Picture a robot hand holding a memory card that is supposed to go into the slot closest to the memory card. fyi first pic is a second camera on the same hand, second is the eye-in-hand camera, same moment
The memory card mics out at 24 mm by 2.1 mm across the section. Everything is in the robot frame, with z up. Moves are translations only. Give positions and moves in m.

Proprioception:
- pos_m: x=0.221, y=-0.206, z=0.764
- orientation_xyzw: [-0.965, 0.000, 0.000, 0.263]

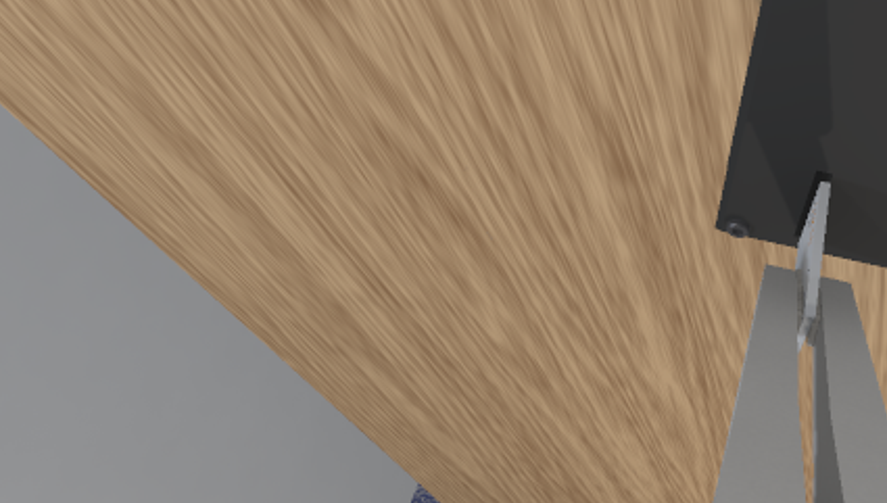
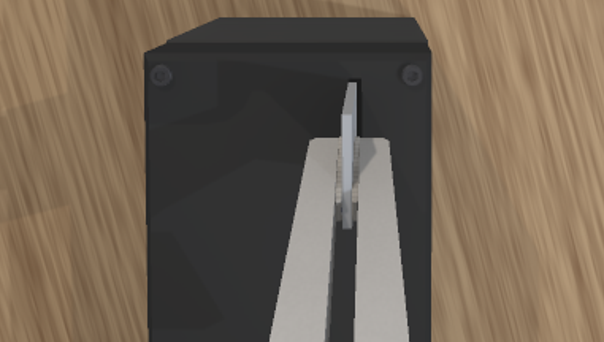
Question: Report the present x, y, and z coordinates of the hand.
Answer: x=0.221, y=-0.206, z=0.764
